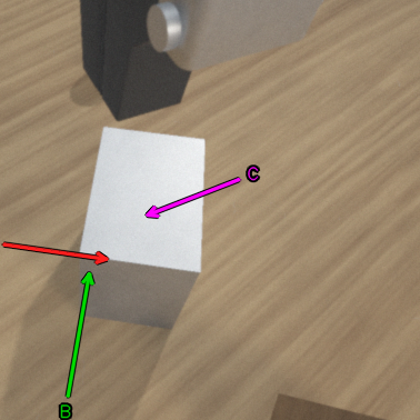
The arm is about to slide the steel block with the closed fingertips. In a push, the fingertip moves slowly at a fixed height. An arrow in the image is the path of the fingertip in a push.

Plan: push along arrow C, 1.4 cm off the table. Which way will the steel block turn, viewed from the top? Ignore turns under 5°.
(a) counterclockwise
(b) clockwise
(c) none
a
